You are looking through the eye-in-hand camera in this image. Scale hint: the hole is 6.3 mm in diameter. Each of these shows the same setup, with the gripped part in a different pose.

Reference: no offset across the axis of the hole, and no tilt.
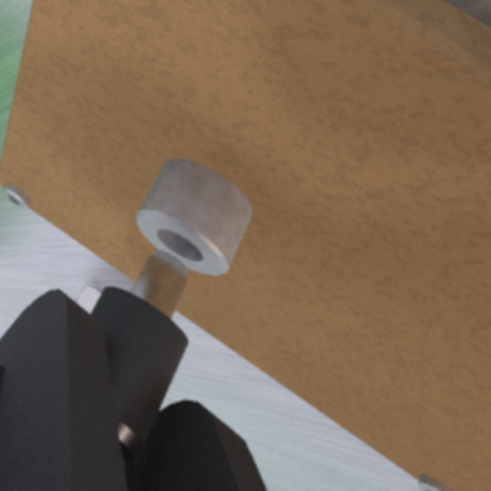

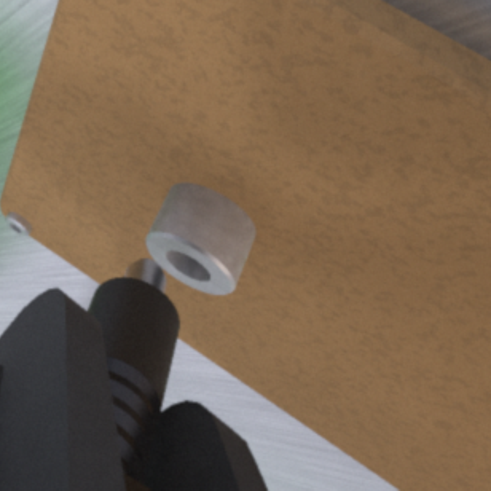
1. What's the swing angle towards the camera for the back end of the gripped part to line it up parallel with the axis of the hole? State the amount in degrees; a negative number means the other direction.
-25
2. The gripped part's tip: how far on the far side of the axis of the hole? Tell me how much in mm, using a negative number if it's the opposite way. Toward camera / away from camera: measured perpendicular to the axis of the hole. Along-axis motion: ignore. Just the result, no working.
2.3
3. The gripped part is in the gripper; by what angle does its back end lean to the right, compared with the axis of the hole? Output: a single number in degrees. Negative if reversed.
7
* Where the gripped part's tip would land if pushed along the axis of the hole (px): (156, 254)

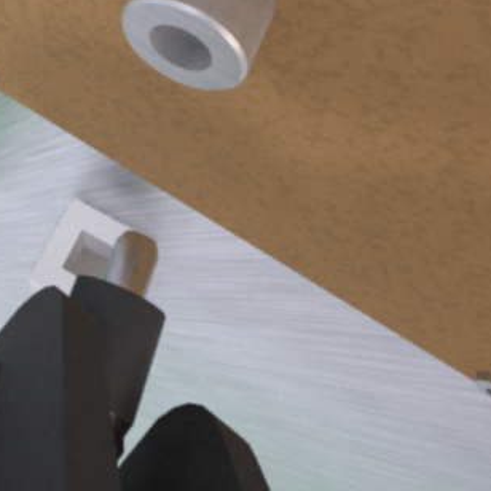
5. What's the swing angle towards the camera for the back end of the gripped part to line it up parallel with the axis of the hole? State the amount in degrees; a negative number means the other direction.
2
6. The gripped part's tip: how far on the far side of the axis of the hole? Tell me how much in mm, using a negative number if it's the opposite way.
32.9
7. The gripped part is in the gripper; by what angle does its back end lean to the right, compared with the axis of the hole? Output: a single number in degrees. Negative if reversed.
7
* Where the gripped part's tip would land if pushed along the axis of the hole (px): (163, 191)

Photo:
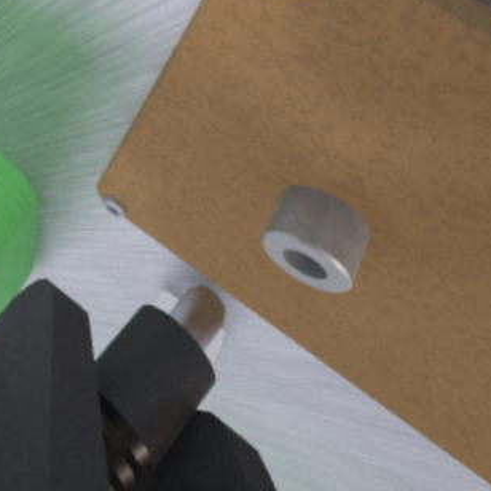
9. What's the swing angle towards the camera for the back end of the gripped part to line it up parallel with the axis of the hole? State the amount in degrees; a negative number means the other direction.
-8
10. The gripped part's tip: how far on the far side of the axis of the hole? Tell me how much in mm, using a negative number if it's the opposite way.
-8.2
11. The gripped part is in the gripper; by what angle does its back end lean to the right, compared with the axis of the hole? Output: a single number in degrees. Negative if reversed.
-11
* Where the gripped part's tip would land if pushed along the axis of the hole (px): (255, 207)

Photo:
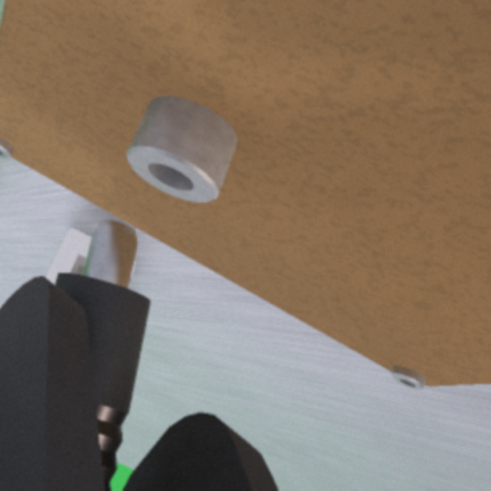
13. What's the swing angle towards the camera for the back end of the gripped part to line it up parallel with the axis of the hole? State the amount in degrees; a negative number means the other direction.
4
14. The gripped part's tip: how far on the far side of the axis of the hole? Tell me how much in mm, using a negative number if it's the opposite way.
-1.4
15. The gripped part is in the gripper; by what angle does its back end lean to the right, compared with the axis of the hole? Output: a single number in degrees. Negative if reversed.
11
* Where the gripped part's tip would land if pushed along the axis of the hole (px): (146, 160)
